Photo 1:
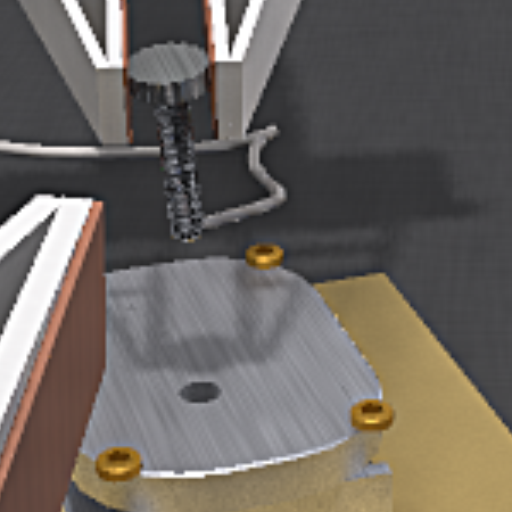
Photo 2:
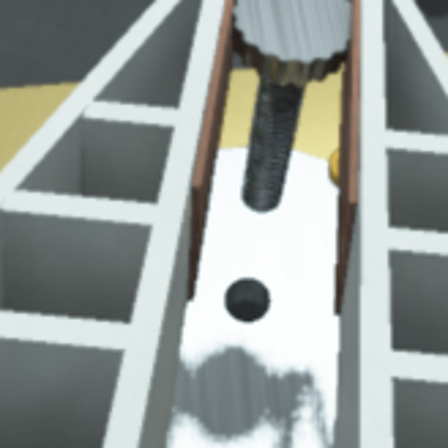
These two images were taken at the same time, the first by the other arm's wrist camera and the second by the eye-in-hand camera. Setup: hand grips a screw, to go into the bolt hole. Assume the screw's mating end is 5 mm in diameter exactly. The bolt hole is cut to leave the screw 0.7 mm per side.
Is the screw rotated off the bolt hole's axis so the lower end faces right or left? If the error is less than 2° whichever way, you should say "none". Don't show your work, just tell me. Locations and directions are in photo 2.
Left

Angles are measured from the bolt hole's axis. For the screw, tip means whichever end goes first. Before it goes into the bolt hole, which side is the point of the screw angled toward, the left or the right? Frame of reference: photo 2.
It's angled toward the left.

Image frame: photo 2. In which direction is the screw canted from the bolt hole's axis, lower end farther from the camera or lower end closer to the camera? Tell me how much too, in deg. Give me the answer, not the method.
8° closer

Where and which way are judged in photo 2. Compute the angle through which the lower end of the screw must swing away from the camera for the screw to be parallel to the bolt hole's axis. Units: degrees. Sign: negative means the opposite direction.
8
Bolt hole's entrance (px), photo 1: [200, 392]
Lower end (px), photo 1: [187, 232]
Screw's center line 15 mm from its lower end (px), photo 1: [177, 146]
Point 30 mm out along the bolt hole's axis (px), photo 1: [191, 216]
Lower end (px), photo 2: [261, 196]
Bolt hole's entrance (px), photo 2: [247, 299]
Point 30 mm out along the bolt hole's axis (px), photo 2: [255, 185]
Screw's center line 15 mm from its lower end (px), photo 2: [277, 108]
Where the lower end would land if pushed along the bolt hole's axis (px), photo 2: [252, 300]
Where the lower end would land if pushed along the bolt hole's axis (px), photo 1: [195, 392]

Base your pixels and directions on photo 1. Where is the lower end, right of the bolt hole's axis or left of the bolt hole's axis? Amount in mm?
0.7 mm left

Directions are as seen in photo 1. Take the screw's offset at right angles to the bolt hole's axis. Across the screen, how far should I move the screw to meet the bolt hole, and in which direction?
0.7 mm to the right
